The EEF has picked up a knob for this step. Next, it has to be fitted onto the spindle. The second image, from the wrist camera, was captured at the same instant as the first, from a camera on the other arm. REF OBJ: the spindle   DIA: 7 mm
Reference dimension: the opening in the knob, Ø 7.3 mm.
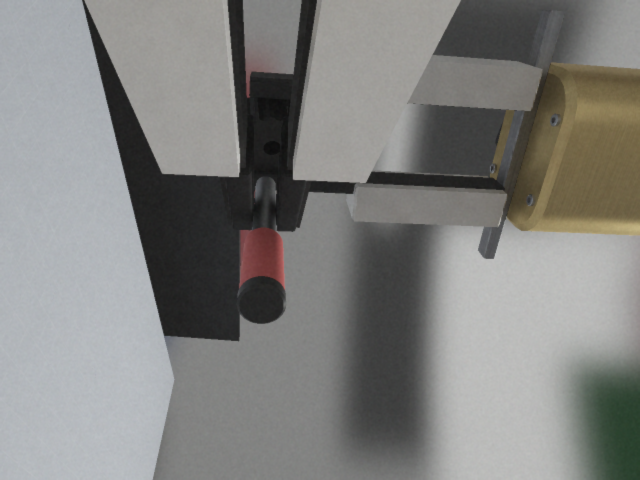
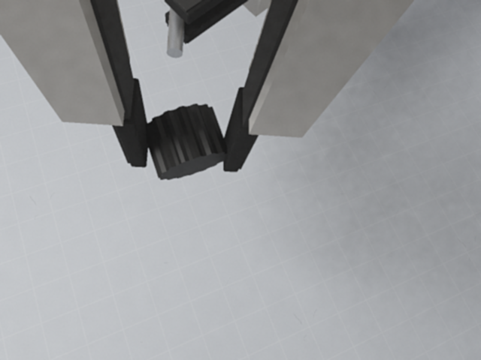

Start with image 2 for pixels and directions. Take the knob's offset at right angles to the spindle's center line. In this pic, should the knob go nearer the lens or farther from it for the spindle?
Farther
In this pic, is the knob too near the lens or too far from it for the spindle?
Too near
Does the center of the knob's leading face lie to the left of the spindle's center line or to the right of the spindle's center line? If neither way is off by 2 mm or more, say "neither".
right
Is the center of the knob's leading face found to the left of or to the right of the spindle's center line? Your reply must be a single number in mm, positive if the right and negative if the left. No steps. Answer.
+3
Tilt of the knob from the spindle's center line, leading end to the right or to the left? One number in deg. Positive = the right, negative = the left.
-21
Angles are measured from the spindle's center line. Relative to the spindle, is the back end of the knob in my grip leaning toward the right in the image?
Yes
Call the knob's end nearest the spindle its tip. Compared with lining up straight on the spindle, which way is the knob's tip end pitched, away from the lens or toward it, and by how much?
Toward the lens, 4°
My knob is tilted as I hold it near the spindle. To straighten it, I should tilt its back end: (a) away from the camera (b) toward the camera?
b
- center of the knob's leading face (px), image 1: [272, 148]
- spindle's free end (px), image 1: [265, 185]
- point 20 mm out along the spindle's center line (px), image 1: [266, 166]
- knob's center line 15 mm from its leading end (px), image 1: [269, 126]
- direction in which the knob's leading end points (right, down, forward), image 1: [0.12, 0.75, -0.65]
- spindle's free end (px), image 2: [174, 53]
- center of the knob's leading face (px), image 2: [178, 120]
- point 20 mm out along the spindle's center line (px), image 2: [171, 94]
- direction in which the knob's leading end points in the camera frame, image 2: [-0.33, -0.93, 0.14]
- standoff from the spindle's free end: 33 mm
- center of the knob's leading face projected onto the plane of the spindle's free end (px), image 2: [182, 51]
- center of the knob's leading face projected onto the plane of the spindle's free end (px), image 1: [272, 176]
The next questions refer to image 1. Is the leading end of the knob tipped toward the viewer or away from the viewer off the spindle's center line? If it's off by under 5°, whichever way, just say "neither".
away
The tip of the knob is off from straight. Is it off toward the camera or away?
away
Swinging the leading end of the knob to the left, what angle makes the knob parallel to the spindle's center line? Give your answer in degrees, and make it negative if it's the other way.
+5
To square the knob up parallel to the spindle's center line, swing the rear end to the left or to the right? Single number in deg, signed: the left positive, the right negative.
-5
